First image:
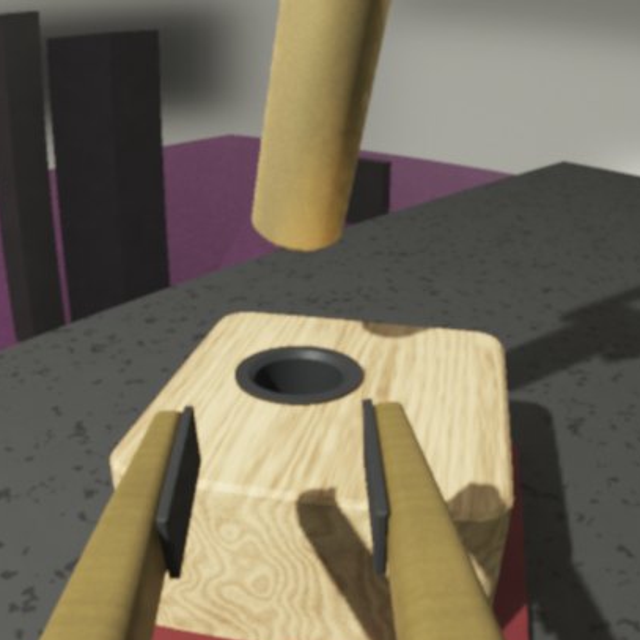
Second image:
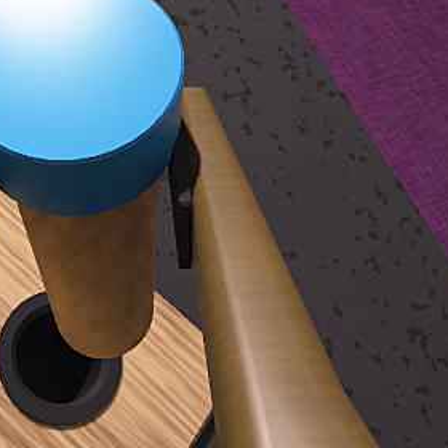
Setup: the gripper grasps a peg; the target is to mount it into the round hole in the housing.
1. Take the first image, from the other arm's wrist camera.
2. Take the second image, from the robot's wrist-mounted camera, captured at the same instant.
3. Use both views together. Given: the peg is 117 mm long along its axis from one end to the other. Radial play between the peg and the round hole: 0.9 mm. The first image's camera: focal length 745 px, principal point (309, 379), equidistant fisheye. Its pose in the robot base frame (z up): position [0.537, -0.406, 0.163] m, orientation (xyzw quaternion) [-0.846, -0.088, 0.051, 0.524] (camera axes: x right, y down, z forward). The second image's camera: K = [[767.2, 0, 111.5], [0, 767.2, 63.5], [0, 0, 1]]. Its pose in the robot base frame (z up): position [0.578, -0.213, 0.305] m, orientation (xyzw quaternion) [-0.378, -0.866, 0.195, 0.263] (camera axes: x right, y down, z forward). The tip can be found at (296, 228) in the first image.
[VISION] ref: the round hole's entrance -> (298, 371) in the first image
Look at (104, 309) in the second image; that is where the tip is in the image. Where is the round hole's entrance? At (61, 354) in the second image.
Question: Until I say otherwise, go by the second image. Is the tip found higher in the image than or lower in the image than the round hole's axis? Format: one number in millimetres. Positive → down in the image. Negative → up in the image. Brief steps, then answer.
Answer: Tip at (104, 309), round hole at (61, 354)
Gap along the axis ≈ 46.3 mm
Pushed straight in, it lands at (60, 351)
Its miss has a component of 2.9 px up in the image
Scale that way ≈ 3.29 px/mm
Offset = 2.9 / 3.29 = 0.9 mm
Answer: -0.9
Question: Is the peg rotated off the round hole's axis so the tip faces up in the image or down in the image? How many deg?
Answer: 0 deg
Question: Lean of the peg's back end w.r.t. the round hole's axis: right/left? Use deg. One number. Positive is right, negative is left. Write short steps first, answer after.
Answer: Tip at (104, 309)
50 mm back along its center line: (93, 238)
If it were straight, that would be at (173, 244)
The difference has a component of 75.6 px left
At about 4.4 px/mm, that's 75.6 / 4.4 = 17.2 mm
Its back end leans asin(17.2 / 50) = 20° that way, so its tip points right
Answer: -20
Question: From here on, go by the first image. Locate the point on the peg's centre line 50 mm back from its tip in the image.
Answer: (323, 68)
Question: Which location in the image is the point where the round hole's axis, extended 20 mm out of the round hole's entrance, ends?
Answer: (298, 311)
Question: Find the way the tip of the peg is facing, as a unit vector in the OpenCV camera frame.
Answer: [-0.15, 0.70, 0.70]
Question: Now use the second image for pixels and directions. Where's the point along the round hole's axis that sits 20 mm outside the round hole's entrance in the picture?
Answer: (78, 338)
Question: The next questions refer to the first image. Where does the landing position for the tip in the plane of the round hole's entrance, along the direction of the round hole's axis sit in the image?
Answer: (296, 372)
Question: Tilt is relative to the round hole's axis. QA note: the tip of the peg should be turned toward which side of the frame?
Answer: Right
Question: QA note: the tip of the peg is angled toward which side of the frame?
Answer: Left
